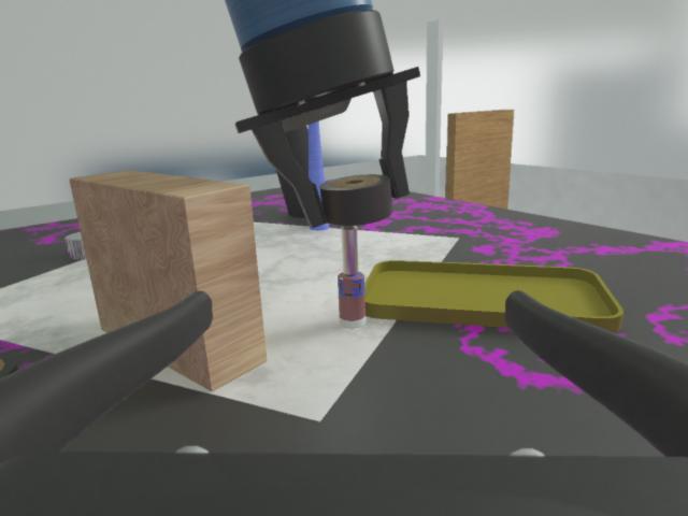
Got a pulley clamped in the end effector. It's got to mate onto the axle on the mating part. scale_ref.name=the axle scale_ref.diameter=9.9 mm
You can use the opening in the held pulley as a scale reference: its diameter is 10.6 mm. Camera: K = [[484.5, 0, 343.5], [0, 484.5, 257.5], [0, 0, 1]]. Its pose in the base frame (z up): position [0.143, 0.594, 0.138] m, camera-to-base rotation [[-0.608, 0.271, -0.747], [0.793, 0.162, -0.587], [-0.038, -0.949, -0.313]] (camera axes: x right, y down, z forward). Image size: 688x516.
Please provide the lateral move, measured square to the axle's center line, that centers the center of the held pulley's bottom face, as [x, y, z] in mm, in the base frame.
[0.8, -6.7, 0.0]

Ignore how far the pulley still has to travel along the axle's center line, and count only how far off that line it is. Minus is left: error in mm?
5.8 mm

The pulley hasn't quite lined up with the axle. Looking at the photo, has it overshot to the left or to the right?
It has overshot to the right.

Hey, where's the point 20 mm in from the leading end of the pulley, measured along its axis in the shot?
(354, 182)

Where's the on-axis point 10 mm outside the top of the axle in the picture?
(348, 208)

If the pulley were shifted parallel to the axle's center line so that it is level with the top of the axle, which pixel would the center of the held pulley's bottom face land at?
(358, 225)

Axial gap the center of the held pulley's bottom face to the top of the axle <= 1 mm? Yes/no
no

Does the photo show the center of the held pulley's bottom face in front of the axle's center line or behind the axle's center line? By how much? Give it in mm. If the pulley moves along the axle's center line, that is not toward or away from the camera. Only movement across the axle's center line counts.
Hard to tell from this view: somewhere between 10.0 mm in front and 1.0 mm behind. I'd look again from closer, or from another side.

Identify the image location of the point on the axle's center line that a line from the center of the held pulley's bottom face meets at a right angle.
(348, 215)

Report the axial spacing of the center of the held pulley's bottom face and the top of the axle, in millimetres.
6.0 mm

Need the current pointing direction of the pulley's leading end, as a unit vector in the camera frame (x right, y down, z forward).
[0.12, 0.93, 0.34]

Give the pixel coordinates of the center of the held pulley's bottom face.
(358, 216)

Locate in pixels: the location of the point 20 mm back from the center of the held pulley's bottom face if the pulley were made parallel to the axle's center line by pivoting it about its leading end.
(357, 182)

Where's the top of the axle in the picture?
(349, 224)
